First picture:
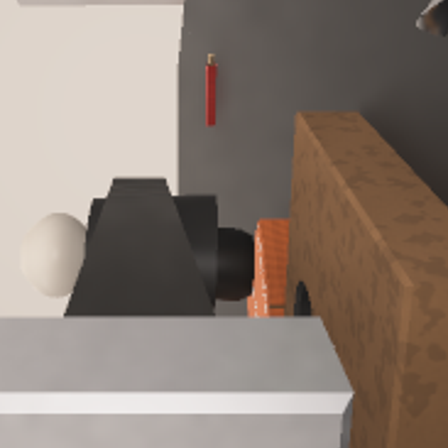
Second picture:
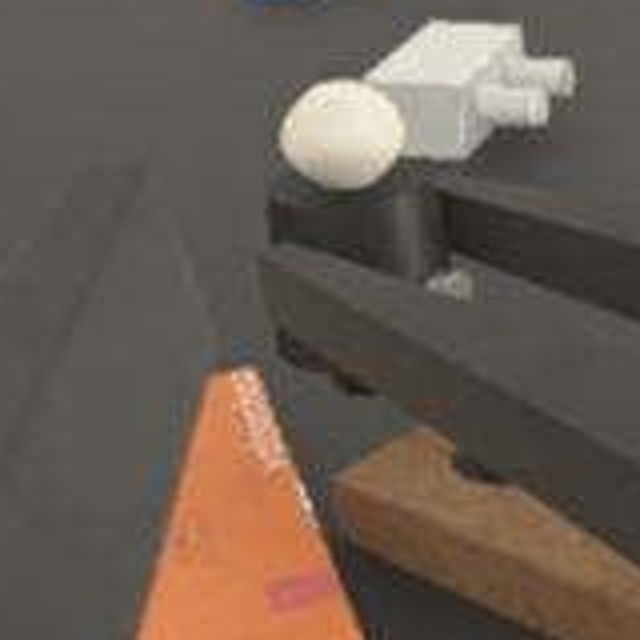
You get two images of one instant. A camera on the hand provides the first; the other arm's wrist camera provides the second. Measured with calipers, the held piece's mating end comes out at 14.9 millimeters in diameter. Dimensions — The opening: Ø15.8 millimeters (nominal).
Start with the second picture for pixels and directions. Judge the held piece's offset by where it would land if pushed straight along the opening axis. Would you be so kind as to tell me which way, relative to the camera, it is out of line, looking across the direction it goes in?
Away from the camera
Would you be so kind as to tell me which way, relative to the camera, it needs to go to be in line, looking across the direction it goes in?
Toward the camera
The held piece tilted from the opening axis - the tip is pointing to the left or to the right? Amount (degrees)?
Right, 1 deg
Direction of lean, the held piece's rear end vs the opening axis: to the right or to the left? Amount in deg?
Left, 1 deg
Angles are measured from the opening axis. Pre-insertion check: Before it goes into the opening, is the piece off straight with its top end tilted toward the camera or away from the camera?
Its top end is tilted 3° away from the camera.
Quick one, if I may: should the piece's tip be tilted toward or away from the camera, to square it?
Away
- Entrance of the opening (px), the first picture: (303, 332)
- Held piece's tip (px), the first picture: (251, 265)
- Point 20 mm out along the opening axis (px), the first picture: (187, 331)
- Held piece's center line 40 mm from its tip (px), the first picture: (61, 254)
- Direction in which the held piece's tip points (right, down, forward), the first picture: [1.00, 0.04, -0.06]
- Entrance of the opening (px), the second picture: (509, 454)
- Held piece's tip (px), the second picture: (377, 379)
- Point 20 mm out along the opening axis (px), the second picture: (498, 338)
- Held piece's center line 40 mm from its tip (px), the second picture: (343, 140)
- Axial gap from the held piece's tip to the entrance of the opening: 5.5 mm
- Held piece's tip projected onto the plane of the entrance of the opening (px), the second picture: (380, 409)
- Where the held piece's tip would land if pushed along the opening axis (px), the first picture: (278, 265)
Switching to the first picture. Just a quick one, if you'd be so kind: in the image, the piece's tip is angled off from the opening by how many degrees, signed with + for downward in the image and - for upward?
+3°
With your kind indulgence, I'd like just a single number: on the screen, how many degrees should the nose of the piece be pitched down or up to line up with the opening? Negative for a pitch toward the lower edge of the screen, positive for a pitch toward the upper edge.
+3°
